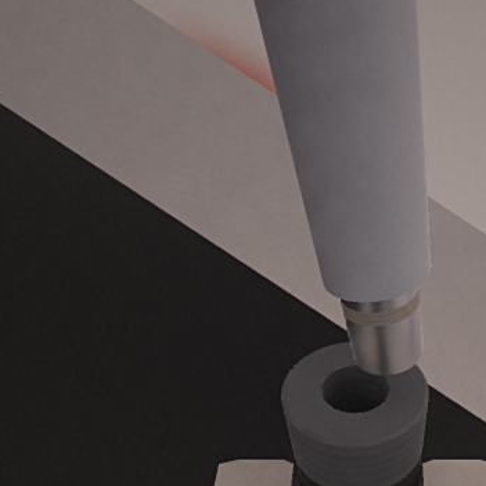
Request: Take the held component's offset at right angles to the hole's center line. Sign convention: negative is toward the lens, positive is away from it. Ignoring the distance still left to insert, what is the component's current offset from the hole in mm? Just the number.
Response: -4

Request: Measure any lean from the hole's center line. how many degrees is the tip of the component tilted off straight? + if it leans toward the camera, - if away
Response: +3°

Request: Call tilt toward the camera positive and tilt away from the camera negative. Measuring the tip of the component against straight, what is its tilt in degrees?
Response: +3°

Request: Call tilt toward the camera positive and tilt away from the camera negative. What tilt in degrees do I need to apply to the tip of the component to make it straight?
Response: -3°

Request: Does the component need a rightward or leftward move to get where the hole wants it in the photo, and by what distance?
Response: Leftward, 4 mm

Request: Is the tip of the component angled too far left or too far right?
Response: Too far right

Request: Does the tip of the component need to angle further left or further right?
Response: Further left

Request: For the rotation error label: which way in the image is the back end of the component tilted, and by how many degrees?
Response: Left, 8°
